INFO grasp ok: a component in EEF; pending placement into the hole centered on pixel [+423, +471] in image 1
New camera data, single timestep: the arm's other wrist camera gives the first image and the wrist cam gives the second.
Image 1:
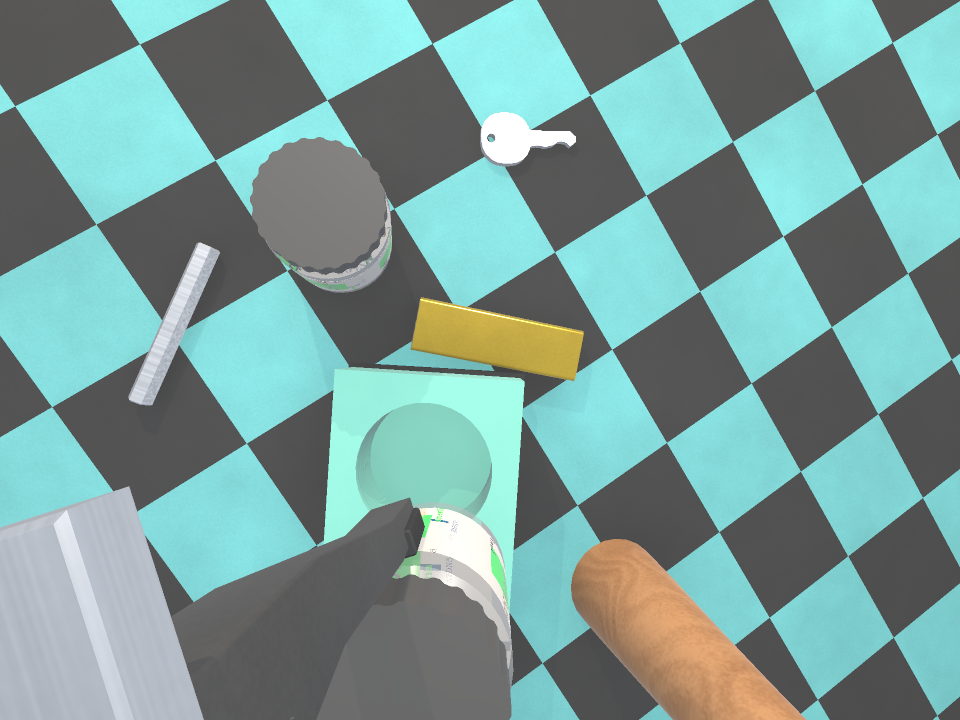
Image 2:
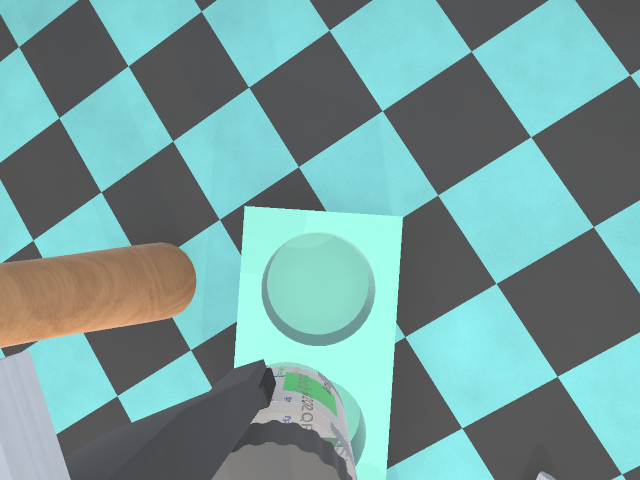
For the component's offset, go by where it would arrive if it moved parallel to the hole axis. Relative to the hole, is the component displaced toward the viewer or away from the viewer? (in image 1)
Away from the viewer
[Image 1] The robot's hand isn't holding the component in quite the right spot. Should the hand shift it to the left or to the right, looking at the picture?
It should shift it to the left.
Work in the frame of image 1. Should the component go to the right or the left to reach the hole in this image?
The left
